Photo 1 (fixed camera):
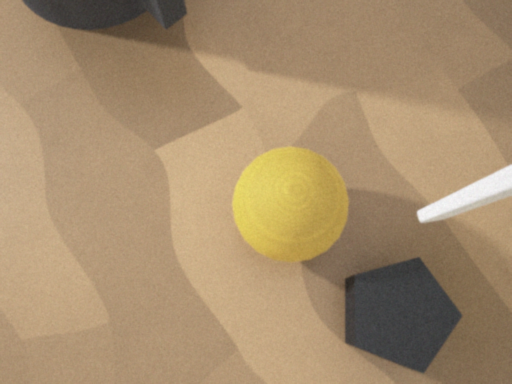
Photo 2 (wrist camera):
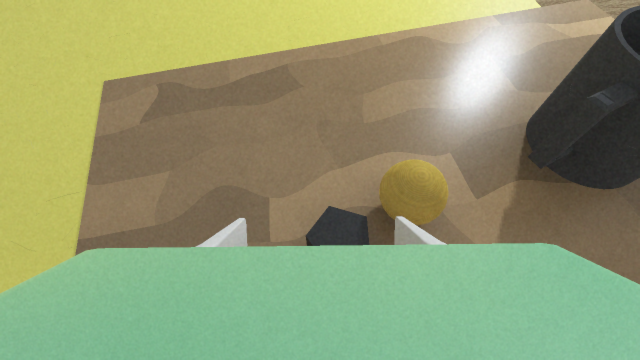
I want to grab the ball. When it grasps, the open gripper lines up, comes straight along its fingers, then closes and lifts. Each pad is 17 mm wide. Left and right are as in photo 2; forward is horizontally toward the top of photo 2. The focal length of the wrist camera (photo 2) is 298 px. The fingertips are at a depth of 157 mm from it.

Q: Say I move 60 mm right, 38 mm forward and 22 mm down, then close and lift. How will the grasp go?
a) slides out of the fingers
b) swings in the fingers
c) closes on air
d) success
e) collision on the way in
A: d

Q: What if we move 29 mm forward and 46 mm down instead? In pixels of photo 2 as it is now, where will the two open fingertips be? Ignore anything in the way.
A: [265, 217] and [375, 216]
